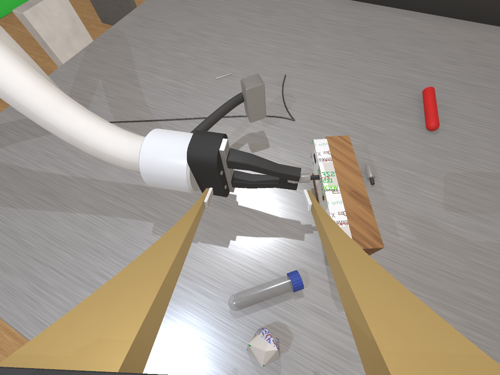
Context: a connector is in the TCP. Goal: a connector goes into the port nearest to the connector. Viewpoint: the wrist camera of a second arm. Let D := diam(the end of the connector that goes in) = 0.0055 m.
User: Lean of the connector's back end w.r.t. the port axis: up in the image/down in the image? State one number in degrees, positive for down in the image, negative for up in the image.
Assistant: 0
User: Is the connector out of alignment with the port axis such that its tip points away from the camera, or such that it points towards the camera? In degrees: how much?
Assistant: Unclear from this view: probably between 38 deg towards and 8 deg away. A closer look or another angle would help.
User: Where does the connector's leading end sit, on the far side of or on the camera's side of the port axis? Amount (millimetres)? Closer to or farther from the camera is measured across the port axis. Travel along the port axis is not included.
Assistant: Hard to tell from this view: somewhere between 12 mm to the camera's side and 6 mm to the far side. I'd look again from closer, or from another side.
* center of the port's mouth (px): (318, 177)
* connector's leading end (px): (318, 177)
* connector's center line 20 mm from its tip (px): (301, 178)
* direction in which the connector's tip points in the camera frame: [1.00, -0.06, -0.01]
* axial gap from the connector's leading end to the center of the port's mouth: 0 mm
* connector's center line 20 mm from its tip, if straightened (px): (301, 178)
